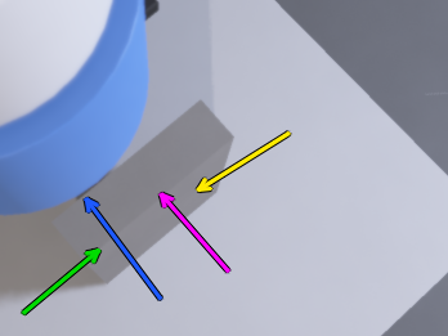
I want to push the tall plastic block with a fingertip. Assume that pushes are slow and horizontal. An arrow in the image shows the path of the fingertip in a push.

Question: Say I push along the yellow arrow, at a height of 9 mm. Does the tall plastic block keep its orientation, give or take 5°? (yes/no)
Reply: yes
